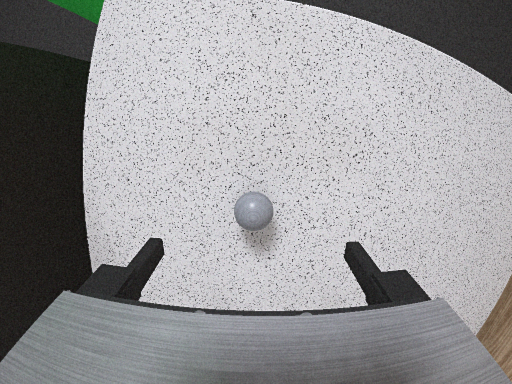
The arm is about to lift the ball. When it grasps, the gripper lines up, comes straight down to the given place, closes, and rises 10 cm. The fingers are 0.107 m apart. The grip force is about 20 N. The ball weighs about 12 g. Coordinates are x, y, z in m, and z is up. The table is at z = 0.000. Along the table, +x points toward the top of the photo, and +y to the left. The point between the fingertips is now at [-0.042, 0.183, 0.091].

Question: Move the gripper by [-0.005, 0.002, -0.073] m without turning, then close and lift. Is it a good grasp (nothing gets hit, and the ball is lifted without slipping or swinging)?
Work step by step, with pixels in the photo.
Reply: Open fingertips: [190, 212] and [315, 214]
Their height above the table: 0.018 m
Way in: clear.
The fingers overlap it by 0.015 m from their tips.
Width at the pads: 0.032 m
Once gripped, the pads press on it about 10° from head-on.
Weight: about 12 g
Center of mass: [253, 211], 0.002 m horizontally from the middle of where it's gripped
The pads can hold that.
Answer: Yes
